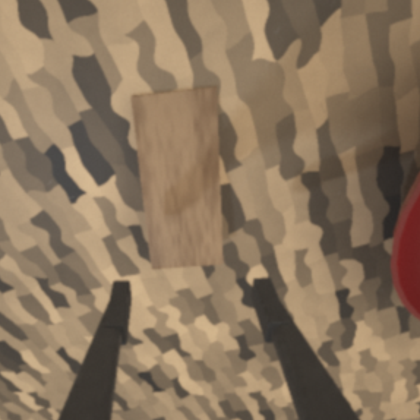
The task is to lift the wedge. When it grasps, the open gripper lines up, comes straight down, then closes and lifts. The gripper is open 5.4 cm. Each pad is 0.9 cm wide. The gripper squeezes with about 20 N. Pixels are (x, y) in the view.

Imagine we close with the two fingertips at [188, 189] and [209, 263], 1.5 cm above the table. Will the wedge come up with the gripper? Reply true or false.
false
